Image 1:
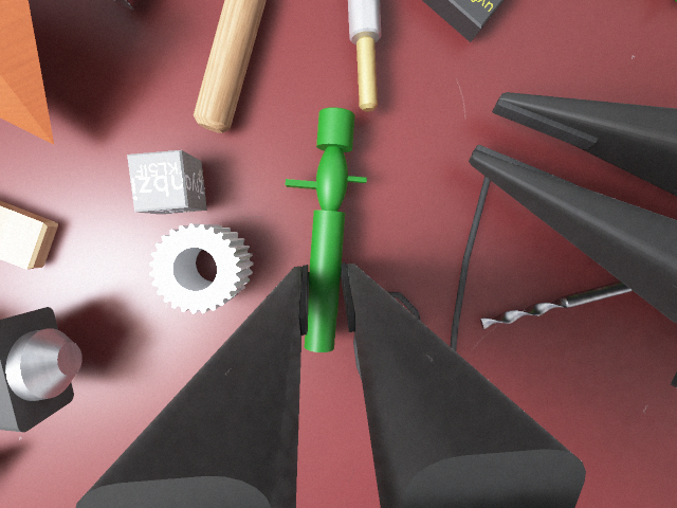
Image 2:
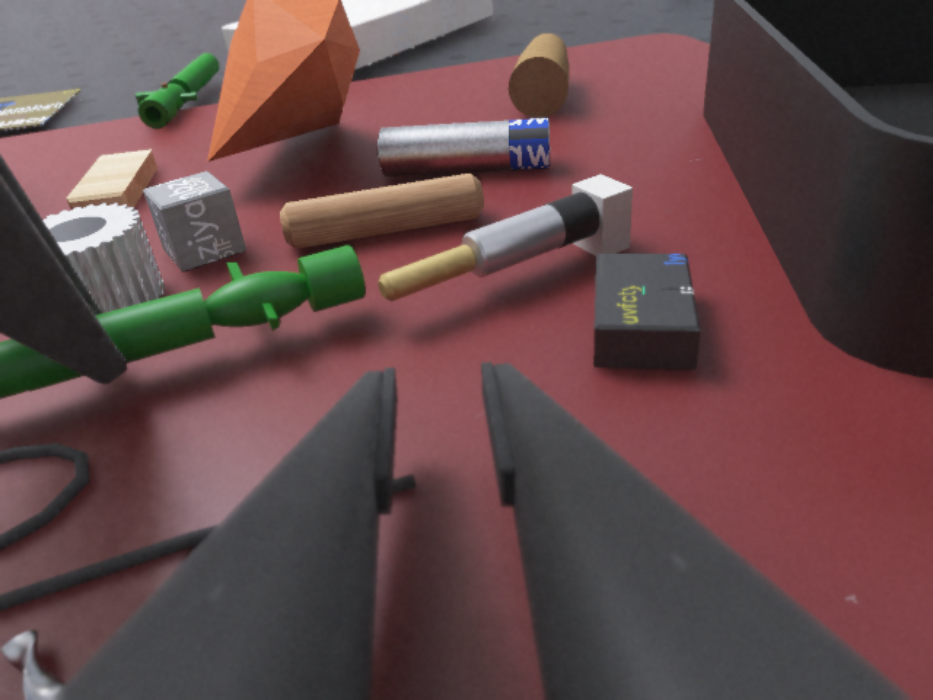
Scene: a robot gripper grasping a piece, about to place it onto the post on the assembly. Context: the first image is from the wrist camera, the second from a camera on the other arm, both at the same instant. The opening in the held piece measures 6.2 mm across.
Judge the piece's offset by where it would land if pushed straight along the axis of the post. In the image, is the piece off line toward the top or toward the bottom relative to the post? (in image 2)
Toward the top
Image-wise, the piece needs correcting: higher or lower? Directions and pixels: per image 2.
Lower
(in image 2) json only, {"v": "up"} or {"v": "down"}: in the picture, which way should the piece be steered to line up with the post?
{"v": "down"}
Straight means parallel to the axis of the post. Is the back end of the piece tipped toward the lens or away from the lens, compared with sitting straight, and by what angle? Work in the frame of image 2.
Away from the lens, 6°
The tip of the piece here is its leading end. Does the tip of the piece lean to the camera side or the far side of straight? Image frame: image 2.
It leans to the camera side, by 6°.
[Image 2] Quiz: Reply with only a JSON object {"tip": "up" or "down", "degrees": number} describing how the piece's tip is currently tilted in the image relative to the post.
{"tip": "down", "degrees": 4}
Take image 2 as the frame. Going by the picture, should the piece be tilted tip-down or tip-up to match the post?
tip-up
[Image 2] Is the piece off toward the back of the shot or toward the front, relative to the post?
Toward the back
